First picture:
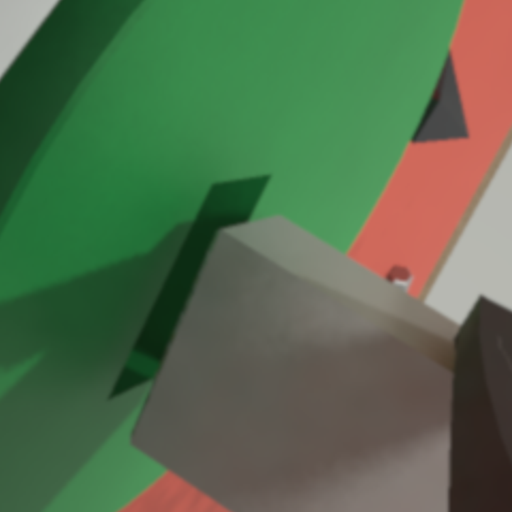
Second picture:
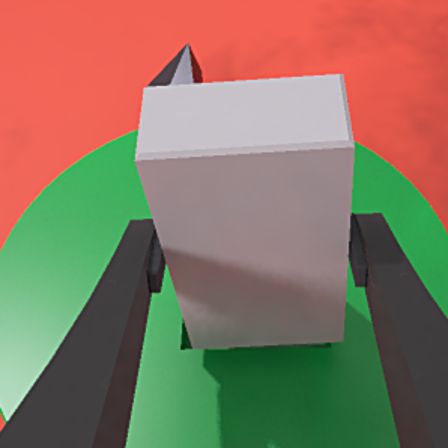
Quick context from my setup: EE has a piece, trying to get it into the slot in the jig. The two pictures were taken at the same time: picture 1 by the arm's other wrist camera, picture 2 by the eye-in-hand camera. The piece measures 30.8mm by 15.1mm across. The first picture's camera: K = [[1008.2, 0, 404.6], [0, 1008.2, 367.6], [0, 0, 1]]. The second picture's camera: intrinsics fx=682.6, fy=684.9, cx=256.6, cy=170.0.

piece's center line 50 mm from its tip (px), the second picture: (248, 157)

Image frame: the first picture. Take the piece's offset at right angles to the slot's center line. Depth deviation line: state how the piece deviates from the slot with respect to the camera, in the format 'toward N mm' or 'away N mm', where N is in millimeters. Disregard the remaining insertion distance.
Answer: toward 1.3 mm

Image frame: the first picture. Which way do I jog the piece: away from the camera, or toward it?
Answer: away
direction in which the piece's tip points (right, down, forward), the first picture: [-0.84, -0.52, 0.16]

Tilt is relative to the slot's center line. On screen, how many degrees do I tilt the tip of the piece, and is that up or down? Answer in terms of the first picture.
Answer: 2°, up

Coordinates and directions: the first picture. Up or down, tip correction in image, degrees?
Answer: Up 2°
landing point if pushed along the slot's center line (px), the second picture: (266, 324)
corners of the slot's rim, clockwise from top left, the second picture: (185, 283), (325, 281), (331, 347), (180, 349)
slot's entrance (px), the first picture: (190, 286)
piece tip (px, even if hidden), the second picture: (266, 314)
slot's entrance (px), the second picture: (255, 314)
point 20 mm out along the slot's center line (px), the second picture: (253, 262)

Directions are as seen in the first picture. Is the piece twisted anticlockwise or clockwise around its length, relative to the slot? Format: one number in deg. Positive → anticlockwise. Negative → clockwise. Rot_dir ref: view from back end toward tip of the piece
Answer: 1

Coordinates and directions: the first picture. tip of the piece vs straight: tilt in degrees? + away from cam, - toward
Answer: +2°

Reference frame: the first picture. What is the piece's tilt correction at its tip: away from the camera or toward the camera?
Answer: The tip needs 2° toward the camera.
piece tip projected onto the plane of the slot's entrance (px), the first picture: (172, 305)
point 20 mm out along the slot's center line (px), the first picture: (316, 374)
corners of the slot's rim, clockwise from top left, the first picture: (211, 183), (272, 173), (173, 369), (106, 401)
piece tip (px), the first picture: (200, 325)
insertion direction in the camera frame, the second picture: [0.02, 0.67, 0.75]

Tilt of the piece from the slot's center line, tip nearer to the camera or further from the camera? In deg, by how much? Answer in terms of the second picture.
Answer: further, 1°
